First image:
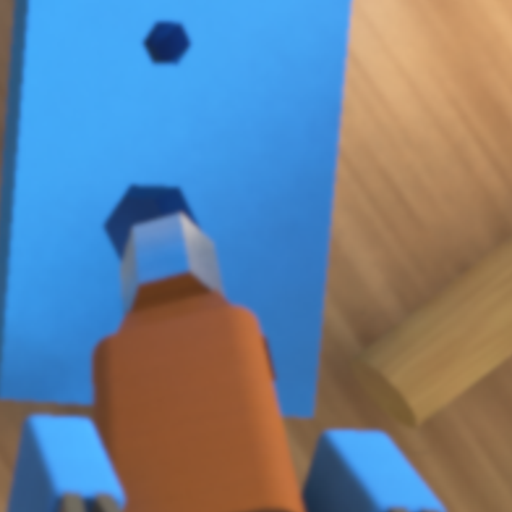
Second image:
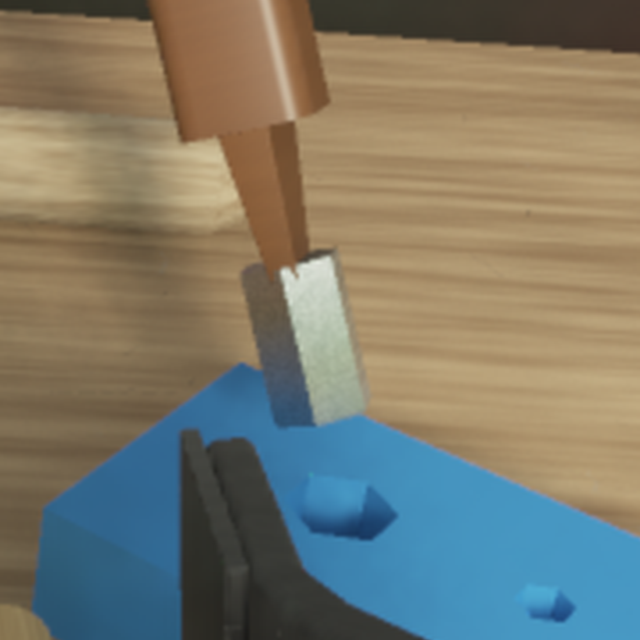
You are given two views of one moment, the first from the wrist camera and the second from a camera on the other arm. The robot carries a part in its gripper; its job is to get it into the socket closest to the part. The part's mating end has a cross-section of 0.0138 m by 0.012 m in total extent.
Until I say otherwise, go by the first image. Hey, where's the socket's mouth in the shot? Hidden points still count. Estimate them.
(151, 227)
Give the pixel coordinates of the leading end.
(165, 253)
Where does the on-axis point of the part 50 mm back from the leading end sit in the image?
(188, 421)
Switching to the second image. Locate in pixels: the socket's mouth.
(340, 506)
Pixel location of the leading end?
(324, 414)
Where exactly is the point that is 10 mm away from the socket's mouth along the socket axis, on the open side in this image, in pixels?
(353, 444)
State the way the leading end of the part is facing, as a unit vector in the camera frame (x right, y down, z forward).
[0.24, 0.97, 0.09]
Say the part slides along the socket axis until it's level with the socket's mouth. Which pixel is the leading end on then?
(309, 490)
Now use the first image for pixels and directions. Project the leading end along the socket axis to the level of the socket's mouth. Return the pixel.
(147, 258)
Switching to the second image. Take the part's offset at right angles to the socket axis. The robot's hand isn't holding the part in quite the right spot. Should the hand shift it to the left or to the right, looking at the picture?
It should shift it to the right.
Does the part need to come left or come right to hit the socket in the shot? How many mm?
Right, 4 mm
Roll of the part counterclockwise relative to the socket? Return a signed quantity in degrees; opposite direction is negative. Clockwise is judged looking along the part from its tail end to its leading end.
+22
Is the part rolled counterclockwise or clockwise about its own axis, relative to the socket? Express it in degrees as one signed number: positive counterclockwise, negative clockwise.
+22
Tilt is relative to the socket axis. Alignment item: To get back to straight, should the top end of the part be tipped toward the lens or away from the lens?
The top end should be tipped 18° toward the lens.
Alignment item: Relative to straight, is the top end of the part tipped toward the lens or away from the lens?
The top end is tipped 18° away from the lens.
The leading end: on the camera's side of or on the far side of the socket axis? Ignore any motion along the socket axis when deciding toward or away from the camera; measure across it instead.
Far side
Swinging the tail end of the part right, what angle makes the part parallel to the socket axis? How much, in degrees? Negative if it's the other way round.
+23
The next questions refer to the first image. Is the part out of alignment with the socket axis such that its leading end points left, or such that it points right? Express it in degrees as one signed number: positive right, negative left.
+8
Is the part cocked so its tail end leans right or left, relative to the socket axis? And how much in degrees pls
Left, 8 deg
